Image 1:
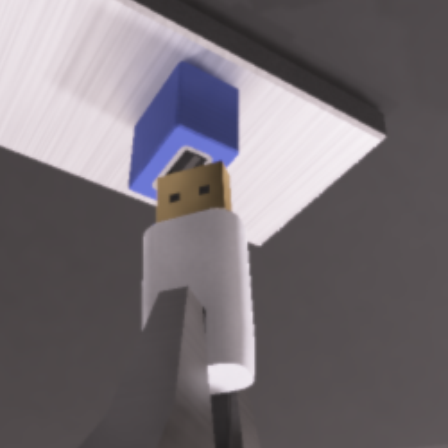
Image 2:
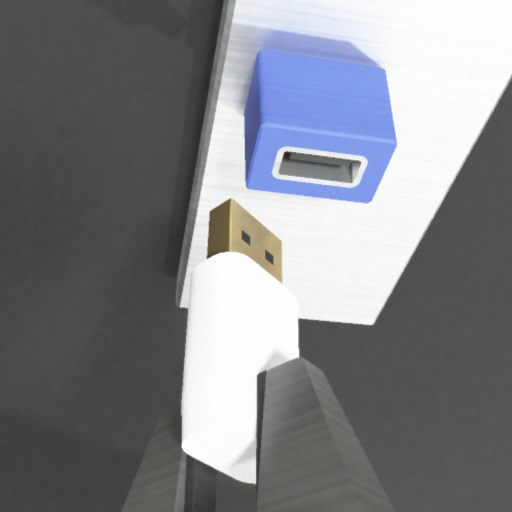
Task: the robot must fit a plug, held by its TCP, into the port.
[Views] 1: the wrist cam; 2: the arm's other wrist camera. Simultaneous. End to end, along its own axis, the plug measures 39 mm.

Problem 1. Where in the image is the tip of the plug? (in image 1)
x=193, y=176
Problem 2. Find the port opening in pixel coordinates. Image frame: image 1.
x=181, y=172
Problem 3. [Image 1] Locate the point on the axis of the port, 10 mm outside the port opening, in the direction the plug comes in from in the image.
x=179, y=213
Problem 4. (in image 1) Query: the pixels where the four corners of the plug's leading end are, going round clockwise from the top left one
x=156, y=177, x=221, y=158, x=230, y=176, x=166, y=193
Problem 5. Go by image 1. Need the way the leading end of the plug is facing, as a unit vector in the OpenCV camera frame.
[-0.04, -0.87, 0.49]
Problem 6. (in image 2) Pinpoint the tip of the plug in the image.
x=246, y=226
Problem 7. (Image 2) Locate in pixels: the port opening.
x=319, y=167
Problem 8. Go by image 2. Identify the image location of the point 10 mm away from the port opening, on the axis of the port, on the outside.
x=323, y=216
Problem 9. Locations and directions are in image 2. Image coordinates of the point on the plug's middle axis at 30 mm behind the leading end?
x=242, y=394
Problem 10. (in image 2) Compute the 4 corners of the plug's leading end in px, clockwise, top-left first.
x=208, y=210, x=231, y=196, x=283, y=240, x=260, y=253
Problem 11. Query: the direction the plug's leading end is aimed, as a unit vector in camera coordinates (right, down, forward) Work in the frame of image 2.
[0.01, -0.85, 0.53]
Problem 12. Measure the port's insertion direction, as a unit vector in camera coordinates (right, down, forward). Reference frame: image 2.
[-0.03, -0.87, 0.49]
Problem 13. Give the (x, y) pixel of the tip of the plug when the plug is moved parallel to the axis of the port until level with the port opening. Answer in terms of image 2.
x=245, y=173
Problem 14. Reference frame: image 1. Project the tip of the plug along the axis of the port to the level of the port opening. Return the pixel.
x=195, y=130
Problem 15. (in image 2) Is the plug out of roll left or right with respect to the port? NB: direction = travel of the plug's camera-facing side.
Right
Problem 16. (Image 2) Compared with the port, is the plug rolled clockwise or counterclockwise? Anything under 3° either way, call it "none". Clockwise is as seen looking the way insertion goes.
Clockwise
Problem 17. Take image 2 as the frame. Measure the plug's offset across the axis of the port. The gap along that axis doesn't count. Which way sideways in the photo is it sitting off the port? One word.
left
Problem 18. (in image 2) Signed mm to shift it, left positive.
-11.7 mm
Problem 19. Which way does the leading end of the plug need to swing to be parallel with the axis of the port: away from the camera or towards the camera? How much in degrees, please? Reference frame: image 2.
Towards, 3°
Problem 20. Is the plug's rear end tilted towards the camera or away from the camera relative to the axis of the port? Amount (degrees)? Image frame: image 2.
Towards, 3°
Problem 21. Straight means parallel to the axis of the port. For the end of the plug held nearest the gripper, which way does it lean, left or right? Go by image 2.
left
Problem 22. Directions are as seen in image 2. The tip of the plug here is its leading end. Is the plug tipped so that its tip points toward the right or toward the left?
Its tip points toward the right.
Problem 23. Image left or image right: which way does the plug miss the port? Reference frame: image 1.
Image right
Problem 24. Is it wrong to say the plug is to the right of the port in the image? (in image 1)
No
